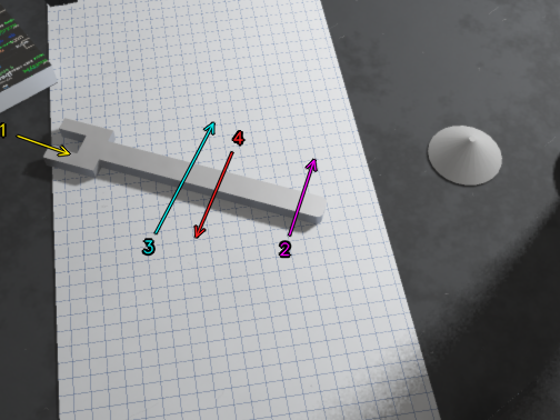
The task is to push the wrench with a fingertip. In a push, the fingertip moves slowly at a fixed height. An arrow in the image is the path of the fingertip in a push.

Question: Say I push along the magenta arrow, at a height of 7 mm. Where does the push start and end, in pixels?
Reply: From (289, 235) to (314, 160)

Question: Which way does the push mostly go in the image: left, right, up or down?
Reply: up

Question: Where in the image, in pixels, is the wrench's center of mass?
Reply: (173, 172)

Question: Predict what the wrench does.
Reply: It slides, and turns counterclockwise by about 20° (seen from above).
